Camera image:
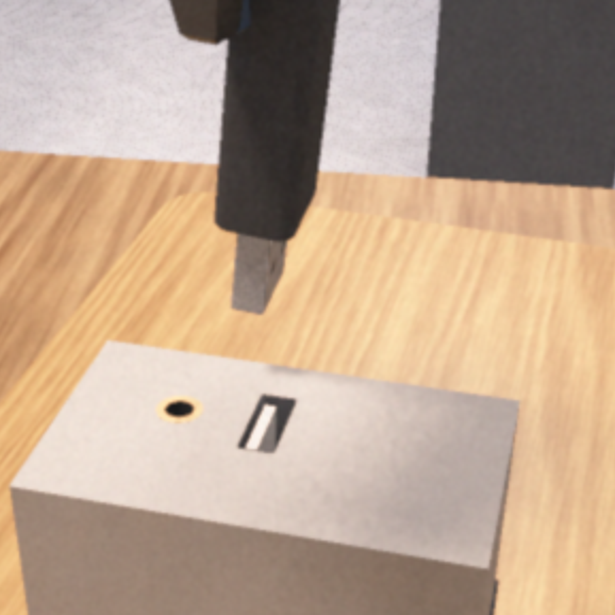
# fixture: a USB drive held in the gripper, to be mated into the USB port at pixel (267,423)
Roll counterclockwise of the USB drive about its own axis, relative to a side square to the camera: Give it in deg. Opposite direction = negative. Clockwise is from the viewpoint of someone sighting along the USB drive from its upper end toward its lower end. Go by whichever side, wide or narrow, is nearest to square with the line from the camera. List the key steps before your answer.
Across its lower end, its midline runs from [241, 287] to [273, 294]
Square to the camera, that would run from [240, 289] to [274, 292]
So it's rolled about 11° clockwise
=> -11
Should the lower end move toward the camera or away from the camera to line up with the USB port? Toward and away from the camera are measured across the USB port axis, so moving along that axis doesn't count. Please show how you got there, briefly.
Lower end at [257, 290], USB port at [267, 423]
Gap along the axis ≈ 10.3 mm
Pushed straight in, it lands at [257, 356]
Its miss has a component of 66.7 px away from the camera
Scale that way ≈ 4.24 px/mm
Offset = 66.7 / 4.24 = 15.7 mm
=> toward
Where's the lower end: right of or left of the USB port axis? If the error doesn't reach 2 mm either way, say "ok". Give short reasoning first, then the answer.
Lower end at [257, 290], USB port at [267, 423]
Gap along the axis ≈ 10.3 mm
Pushed straight in, it lands at [257, 356]
Its miss has a component of 9.9 px left
Scale that way ≈ 7.53 px/mm
Offset = 9.9 / 7.53 = 1.3 mm
=> ok
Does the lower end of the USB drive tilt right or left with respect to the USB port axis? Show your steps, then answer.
Lower end at [257, 290]
30 mm back along its center line: [279, 75]
If it were straight, that would be at [256, 73]
The difference has a component of 22.7 px right
At about 8.35 px/mm, that's 22.7 / 8.35 = 2.7 mm
Its upper end leans asin(2.7 / 30) = 5° that way, so its lower end points left
=> left
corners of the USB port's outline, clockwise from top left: [261, 393], [298, 399], [274, 454], [235, 448]
